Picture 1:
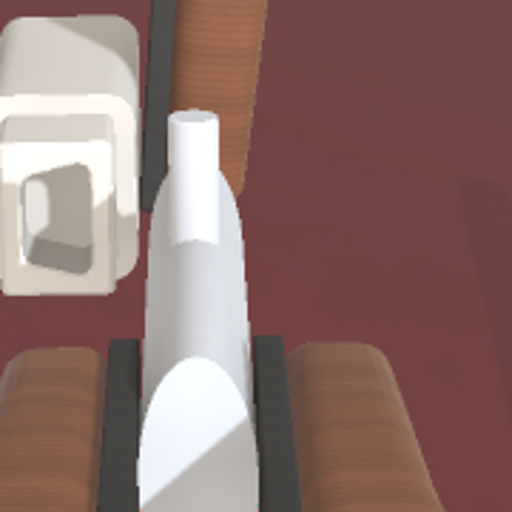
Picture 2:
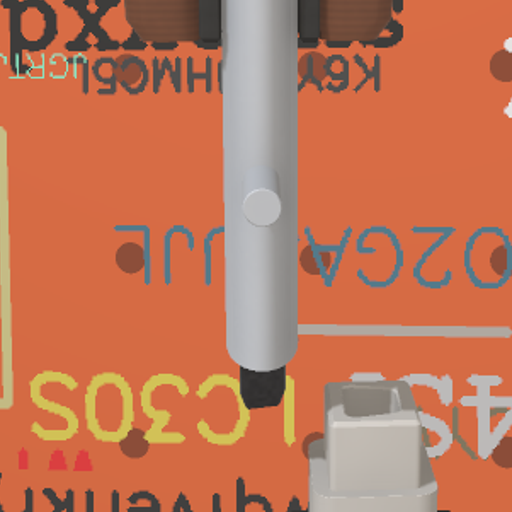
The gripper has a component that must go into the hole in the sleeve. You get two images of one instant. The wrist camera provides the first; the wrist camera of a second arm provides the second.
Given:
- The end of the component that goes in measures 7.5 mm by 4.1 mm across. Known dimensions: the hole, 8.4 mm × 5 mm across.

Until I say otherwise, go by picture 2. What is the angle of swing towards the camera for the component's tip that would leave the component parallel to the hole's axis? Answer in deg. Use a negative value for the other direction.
4
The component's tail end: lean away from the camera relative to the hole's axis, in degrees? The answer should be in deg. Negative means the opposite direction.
-4
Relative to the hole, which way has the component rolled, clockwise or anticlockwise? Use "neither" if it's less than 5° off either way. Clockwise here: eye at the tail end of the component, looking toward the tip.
neither
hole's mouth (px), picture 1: (56, 221)
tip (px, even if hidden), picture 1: (195, 230)
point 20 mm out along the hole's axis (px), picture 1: (41, 336)
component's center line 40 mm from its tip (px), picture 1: (198, 451)
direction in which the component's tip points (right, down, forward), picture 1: [-0.01, -0.15, 0.99]
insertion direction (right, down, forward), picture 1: [-0.01, -0.22, 0.98]
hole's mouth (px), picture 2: (371, 400)
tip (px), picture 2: (262, 396)
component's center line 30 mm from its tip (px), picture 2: (259, 77)
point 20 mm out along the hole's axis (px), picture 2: (371, 188)
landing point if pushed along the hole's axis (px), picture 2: (262, 400)
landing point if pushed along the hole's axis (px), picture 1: (195, 228)
